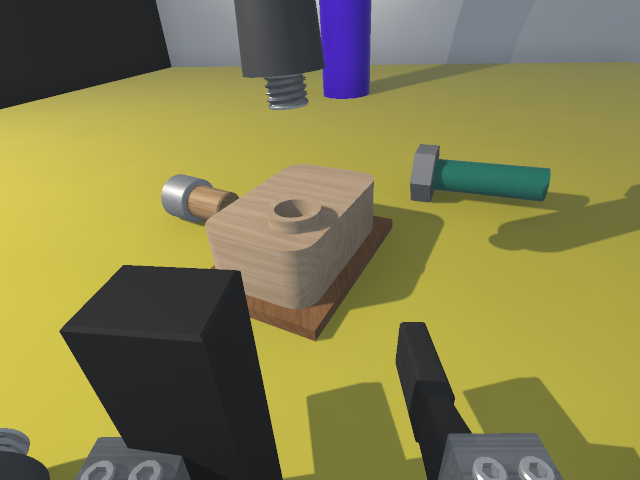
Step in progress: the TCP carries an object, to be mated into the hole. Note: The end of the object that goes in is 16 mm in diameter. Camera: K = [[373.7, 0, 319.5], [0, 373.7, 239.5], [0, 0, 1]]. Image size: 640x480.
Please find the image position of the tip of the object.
(288, 106)
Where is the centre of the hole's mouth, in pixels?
(293, 208)
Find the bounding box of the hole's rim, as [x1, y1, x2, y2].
[274, 199, 313, 217]
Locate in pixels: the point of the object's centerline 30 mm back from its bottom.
(276, 14)
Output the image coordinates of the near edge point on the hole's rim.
(294, 217)
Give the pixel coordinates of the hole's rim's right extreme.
(313, 206)
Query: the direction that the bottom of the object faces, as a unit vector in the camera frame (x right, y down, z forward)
[0.09, 0.87, 0.49]
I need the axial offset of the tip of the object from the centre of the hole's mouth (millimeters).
42.6 mm
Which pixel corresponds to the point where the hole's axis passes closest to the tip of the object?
(284, 107)
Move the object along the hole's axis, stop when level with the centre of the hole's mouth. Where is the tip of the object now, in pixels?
(297, 206)
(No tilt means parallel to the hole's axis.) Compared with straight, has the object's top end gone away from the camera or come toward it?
Away
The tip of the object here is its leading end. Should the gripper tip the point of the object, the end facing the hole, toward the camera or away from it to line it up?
Away from it
